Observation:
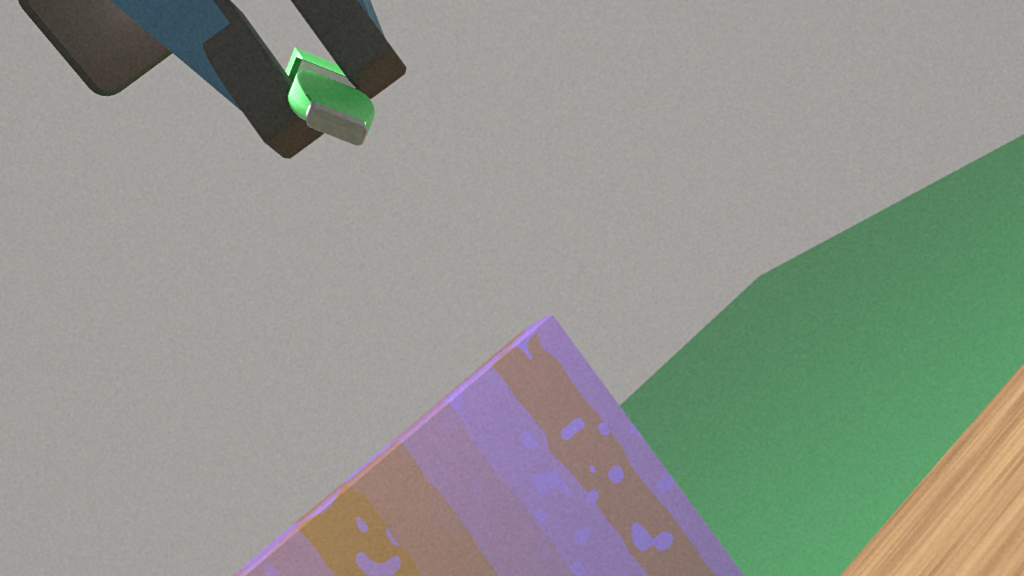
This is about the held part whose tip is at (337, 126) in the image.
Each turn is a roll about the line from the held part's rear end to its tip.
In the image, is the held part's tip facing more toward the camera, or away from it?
Toward
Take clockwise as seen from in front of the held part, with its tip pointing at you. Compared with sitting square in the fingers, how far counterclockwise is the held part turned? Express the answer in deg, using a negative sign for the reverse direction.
32
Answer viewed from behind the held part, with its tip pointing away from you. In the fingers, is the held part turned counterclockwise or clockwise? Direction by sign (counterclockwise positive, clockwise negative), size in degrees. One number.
-32
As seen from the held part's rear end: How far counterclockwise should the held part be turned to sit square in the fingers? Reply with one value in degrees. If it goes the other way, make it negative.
32
